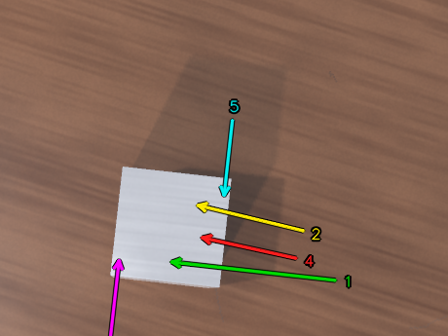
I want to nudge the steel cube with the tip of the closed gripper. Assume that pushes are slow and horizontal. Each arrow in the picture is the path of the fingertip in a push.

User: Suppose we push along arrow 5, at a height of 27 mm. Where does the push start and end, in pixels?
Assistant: From (232, 120) to (224, 194)

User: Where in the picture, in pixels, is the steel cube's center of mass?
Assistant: (168, 231)

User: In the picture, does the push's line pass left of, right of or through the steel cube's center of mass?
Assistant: Right of it

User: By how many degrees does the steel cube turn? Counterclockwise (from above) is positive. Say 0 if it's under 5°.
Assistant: -11
